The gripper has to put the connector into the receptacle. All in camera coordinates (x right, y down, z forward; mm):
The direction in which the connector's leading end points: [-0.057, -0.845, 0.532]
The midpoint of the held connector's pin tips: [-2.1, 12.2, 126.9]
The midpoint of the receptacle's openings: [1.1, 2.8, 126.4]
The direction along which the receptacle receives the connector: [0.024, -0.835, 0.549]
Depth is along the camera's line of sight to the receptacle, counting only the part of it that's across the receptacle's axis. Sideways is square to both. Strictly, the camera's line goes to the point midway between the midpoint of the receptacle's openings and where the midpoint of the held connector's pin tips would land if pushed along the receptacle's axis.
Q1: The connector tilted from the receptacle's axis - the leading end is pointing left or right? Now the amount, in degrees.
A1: 5° left
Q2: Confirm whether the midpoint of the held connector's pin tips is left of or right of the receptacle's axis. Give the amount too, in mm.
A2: 3.0 mm left
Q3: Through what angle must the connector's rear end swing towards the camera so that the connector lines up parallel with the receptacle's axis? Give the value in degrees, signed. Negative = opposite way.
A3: 1
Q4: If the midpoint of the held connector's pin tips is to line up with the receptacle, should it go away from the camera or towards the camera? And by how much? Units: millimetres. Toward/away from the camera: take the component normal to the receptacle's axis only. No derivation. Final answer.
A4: 5.7 mm towards
